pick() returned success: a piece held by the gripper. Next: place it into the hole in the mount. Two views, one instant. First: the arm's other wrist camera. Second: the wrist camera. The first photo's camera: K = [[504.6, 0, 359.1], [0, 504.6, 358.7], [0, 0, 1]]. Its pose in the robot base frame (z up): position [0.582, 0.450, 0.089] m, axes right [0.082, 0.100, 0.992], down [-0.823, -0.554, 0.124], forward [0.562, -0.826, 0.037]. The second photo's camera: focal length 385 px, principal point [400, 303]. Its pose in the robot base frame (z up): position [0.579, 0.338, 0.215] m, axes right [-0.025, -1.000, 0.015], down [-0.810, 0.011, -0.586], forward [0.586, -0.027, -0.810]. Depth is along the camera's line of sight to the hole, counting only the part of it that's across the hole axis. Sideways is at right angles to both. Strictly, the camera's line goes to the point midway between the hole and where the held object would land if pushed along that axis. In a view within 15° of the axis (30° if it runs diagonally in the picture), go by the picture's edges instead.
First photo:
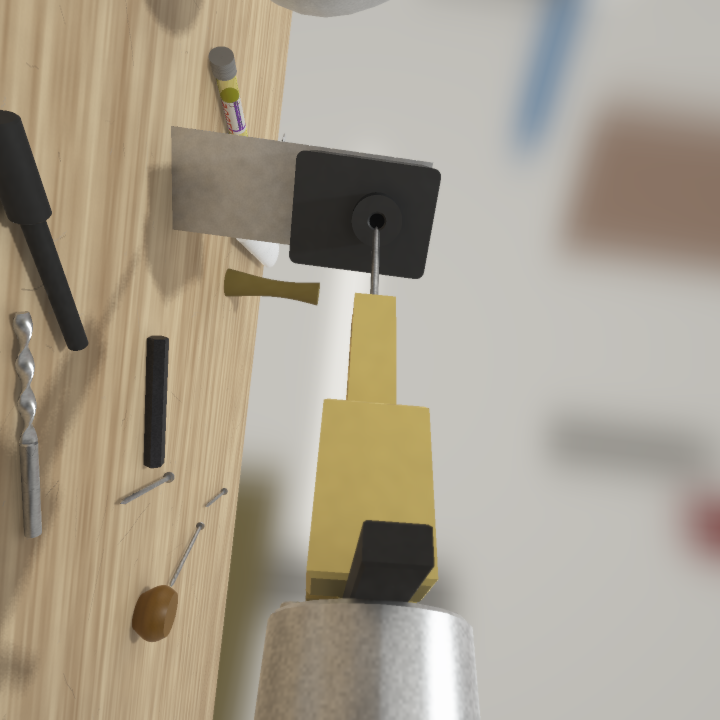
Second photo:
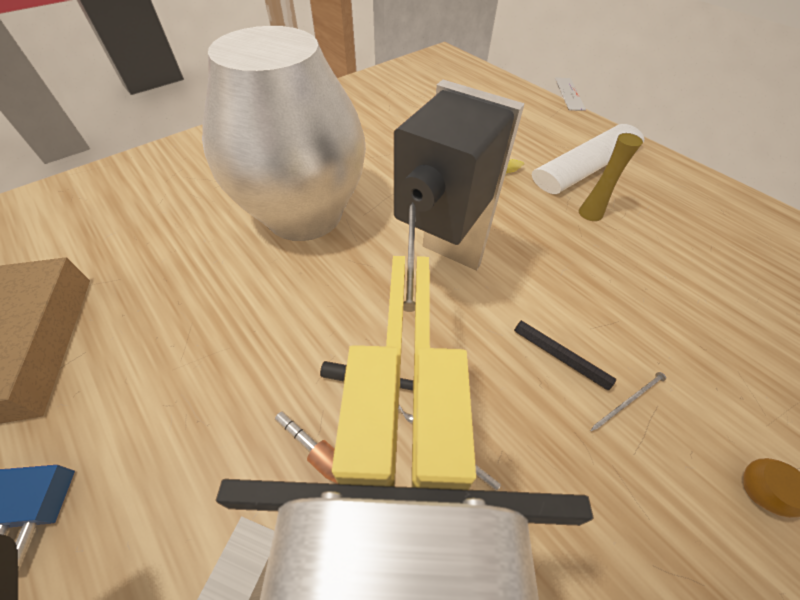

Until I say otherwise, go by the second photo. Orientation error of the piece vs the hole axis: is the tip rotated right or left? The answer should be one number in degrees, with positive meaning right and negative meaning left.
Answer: -23.8

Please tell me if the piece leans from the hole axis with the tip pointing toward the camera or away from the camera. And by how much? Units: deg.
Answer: Away, 17.8°
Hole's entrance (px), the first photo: [376, 221]
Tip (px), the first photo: [376, 226]
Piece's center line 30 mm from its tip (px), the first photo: [374, 284]
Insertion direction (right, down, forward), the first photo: [0.01, -0.39, 0.92]
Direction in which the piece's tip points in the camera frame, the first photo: [0.04, -0.79, 0.61]
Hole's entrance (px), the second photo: [416, 194]
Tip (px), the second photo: [412, 202]
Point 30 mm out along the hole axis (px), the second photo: [382, 231]
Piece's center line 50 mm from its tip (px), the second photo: [410, 281]
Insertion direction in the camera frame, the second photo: [0.53, -0.68, 0.51]
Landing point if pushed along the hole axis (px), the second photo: [418, 195]
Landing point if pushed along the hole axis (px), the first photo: [376, 224]

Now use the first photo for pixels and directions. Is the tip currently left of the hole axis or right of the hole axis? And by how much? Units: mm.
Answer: Left, 0.2 mm
